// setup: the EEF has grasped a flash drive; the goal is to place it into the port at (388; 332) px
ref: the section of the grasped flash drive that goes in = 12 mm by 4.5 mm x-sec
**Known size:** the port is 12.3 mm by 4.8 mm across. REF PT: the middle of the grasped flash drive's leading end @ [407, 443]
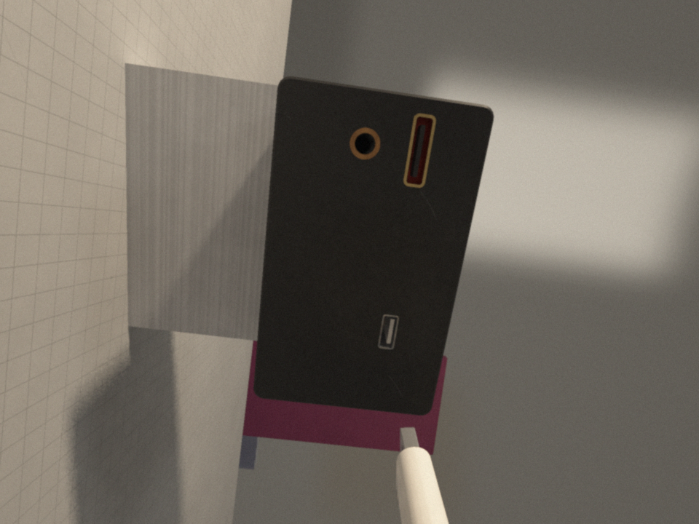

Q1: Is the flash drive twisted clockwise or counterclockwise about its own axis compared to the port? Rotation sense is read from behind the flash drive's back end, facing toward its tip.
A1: counterclockwise
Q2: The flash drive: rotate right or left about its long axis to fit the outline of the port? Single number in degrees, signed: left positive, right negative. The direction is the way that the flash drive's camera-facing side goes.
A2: -9
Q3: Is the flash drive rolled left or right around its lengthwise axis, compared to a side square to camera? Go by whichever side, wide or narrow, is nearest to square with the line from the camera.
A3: right
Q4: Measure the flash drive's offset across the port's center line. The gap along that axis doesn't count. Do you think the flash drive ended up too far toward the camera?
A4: No
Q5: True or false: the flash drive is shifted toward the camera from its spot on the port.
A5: False
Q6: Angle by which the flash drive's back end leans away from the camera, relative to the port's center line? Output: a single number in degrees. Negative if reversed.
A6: -1
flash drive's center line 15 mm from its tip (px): [414, 480]
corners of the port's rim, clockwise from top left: [384, 315], [397, 317], [392, 348], [379, 346]
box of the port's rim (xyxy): [379, 315, 397, 348]
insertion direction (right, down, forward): [-0.02, -0.27, 0.96]
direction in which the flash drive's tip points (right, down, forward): [-0.01, -0.25, 0.97]
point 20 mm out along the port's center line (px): [394, 359]
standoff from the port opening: 27.0 mm
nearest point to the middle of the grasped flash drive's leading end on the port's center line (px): [397, 371]
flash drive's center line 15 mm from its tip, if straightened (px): [414, 481]
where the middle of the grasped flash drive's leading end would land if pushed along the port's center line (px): [396, 393]
